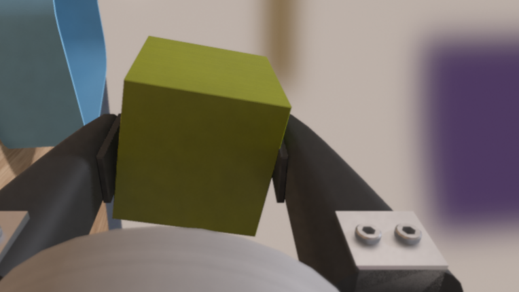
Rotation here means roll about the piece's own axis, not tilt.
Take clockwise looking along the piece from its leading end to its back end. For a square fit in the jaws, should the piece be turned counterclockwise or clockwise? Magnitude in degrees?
11° clockwise

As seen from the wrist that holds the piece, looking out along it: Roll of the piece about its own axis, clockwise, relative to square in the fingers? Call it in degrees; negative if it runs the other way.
11
